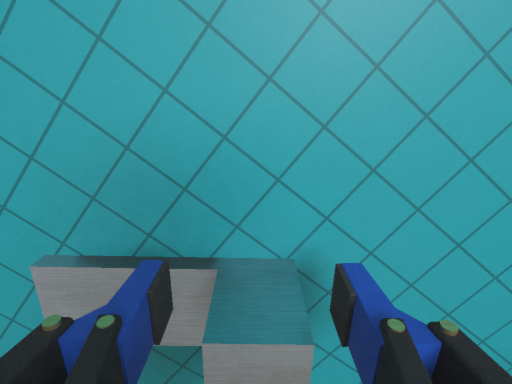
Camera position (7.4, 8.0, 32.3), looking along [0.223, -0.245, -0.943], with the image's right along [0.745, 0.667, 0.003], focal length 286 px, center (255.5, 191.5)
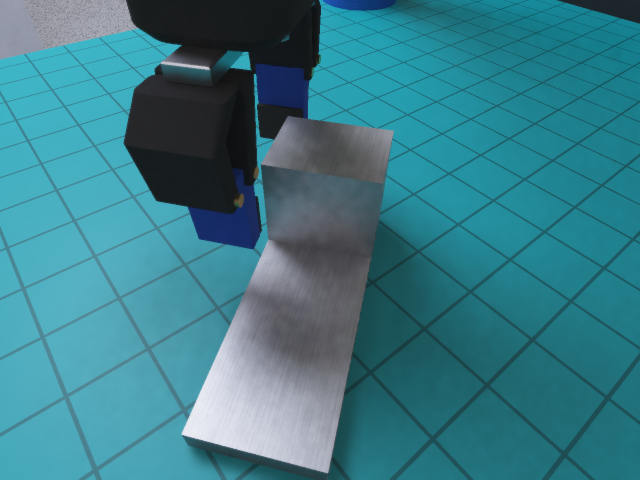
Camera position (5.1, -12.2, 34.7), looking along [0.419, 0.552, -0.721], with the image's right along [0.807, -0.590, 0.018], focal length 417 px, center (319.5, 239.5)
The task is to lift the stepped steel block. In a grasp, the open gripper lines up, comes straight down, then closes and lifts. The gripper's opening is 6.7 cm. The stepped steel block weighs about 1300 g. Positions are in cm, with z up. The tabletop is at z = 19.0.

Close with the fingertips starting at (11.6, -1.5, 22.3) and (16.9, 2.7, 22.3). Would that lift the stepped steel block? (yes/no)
yes
